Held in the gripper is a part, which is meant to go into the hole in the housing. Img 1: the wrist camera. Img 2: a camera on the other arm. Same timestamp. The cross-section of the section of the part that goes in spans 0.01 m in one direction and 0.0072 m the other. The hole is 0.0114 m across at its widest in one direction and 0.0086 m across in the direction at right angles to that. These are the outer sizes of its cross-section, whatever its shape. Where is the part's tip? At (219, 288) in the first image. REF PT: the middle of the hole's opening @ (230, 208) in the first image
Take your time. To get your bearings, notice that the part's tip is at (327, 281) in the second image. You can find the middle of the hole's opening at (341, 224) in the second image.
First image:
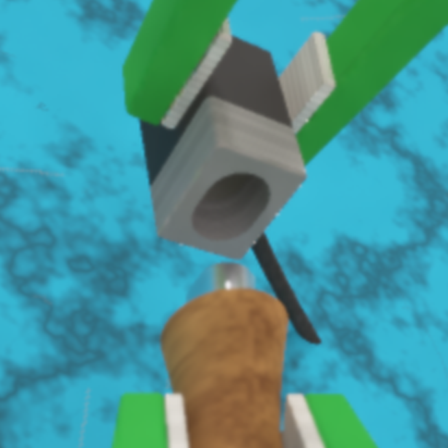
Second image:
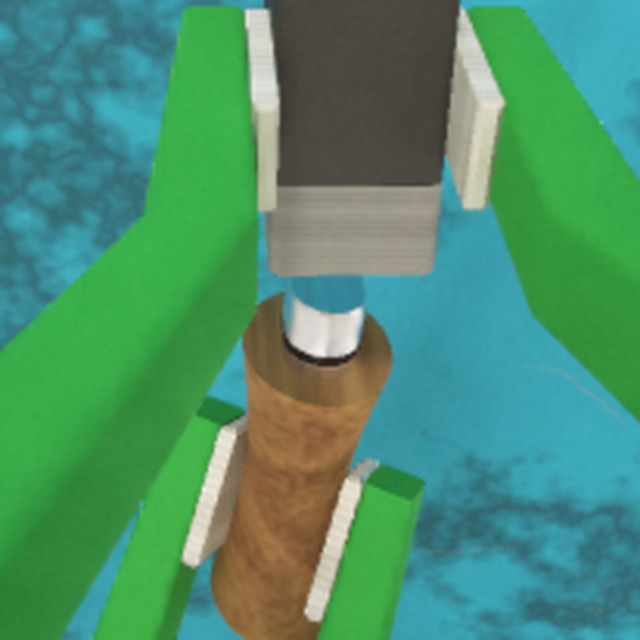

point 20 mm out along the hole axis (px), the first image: (258, 333)
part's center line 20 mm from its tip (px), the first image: (229, 422)
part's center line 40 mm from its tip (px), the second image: (277, 574)
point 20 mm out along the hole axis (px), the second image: (330, 406)
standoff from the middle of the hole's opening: 9 mm
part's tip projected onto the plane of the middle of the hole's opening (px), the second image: (332, 196)
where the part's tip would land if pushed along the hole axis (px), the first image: (209, 234)
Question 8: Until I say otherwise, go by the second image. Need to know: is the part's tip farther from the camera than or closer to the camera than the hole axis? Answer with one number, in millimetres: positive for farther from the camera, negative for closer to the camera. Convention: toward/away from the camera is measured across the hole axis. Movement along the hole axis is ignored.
5
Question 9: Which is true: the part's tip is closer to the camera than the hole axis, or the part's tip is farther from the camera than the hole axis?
farther
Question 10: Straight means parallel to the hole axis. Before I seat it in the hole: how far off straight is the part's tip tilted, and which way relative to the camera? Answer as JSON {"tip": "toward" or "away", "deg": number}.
{"tip": "toward", "deg": 2}
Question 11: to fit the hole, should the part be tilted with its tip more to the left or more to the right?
left
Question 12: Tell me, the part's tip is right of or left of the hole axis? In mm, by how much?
left, 1 mm
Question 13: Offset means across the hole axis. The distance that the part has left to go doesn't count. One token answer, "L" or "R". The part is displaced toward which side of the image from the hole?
L
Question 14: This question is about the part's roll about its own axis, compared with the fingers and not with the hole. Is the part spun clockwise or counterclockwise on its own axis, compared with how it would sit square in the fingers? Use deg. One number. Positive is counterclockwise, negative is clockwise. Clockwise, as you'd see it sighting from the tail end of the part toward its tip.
-26
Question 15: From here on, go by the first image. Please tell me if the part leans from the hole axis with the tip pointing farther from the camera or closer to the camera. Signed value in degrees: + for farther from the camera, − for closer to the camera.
2
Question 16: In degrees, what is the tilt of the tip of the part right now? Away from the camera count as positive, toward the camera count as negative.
+2°
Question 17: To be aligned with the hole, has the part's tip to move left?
no
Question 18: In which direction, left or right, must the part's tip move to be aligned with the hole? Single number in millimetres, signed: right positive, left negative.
3
